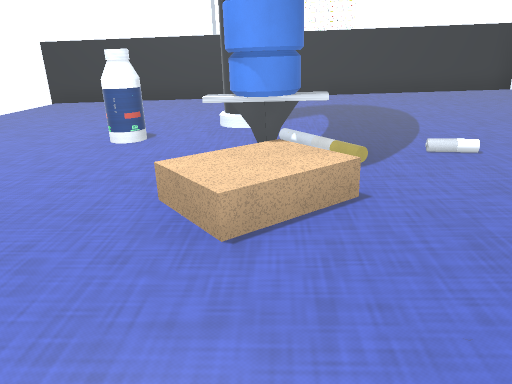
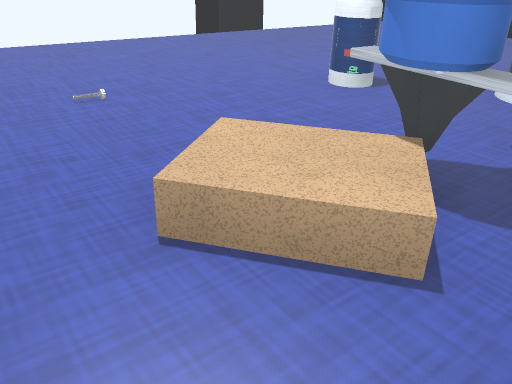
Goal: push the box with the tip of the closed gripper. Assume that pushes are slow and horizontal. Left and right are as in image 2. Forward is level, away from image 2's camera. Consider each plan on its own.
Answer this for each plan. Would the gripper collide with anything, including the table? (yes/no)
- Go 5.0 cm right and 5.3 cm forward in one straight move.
no
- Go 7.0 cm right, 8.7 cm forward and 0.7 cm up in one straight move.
no
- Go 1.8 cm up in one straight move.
no
